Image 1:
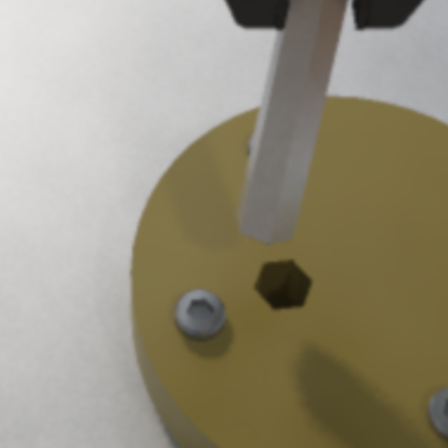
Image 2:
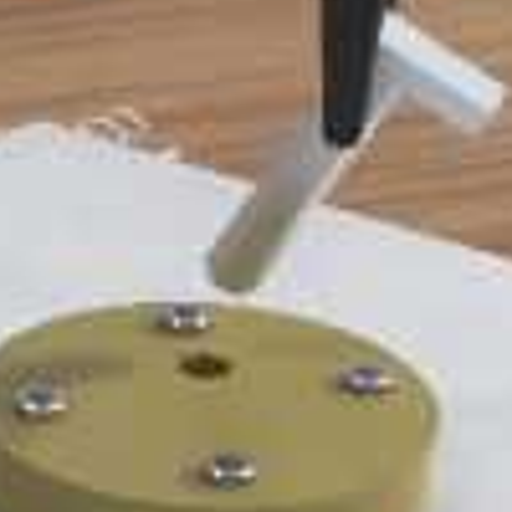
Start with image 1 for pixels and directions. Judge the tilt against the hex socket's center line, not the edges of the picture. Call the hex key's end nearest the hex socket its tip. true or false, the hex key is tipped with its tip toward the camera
true
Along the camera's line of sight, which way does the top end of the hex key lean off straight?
Away from the camera
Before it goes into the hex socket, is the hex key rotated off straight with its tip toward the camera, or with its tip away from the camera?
It's rotated with its tip toward the camera.
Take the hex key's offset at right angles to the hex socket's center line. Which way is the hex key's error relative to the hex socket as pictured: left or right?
Left
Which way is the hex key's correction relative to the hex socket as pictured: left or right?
Right
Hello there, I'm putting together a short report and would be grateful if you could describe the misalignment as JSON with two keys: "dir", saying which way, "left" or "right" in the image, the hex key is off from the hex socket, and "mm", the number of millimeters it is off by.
{"dir": "left", "mm": 3.3}
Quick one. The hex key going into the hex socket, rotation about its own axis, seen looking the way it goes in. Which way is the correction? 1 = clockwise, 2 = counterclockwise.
1
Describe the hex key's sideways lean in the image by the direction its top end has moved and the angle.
Right, 4°
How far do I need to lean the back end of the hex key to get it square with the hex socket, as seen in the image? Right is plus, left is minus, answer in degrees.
-4°
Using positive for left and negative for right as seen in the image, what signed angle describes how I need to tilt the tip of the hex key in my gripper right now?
-4°
